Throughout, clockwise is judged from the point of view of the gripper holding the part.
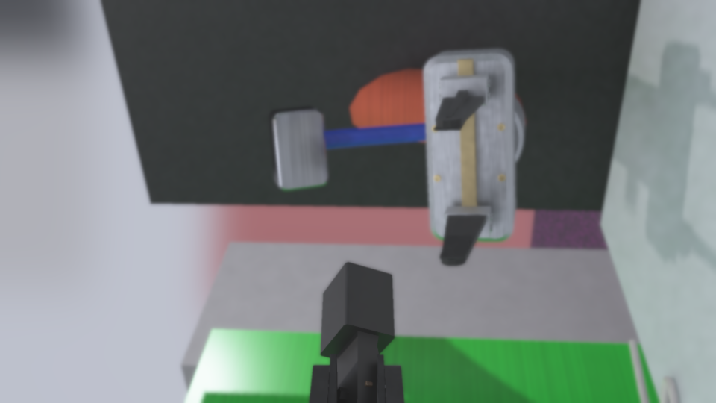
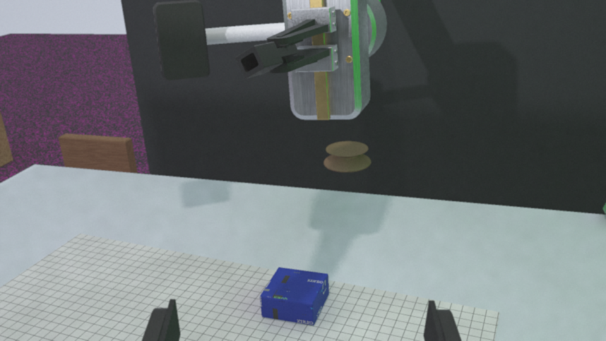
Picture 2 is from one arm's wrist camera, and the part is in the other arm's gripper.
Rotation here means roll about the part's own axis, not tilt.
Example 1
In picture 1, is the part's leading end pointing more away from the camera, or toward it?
Away
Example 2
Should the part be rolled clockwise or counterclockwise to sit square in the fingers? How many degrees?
25 degrees counterclockwise
